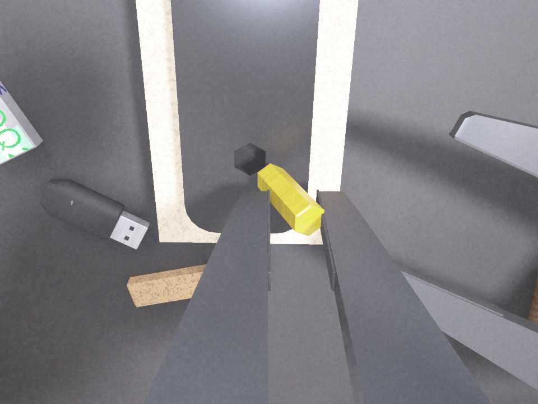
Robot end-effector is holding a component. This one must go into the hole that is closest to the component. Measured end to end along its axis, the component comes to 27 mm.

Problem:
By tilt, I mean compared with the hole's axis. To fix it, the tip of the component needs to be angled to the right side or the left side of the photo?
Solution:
It needs to be angled to the right side.
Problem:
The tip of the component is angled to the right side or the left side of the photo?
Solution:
It is angled to the left side.
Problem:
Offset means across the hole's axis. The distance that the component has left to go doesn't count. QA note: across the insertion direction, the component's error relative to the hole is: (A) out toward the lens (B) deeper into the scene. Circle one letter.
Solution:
B
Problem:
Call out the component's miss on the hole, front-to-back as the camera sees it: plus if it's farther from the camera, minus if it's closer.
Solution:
+2.4 mm
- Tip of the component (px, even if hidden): [269, 176]
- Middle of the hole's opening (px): [250, 160]
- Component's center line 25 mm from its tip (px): [306, 217]
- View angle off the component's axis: 33.3 deg
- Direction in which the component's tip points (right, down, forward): [-0.37, -0.45, 0.81]
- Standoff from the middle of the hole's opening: 6.1 mm
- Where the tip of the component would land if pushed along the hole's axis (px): [269, 168]
